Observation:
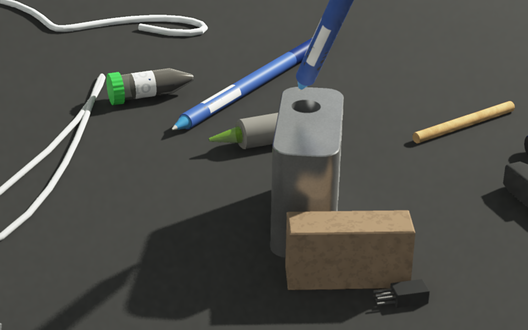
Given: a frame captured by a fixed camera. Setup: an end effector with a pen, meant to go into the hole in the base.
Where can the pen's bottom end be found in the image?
(299, 90)

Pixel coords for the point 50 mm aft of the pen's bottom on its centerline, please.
(329, 25)

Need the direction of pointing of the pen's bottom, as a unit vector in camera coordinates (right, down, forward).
[-0.21, 0.46, 0.86]

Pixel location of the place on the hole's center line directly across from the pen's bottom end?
(306, 90)

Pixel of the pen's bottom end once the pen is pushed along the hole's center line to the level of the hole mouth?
(299, 106)

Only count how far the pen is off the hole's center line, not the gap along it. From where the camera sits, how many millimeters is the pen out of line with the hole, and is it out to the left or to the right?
3.1 mm, to the left

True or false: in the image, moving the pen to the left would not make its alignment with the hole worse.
False

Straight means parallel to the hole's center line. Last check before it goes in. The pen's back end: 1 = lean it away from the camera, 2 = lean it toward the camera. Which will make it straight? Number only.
1

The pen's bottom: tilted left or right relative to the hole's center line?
left

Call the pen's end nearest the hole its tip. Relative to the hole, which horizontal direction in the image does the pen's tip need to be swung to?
Right

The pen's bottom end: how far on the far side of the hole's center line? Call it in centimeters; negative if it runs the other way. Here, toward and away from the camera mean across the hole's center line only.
-0.03
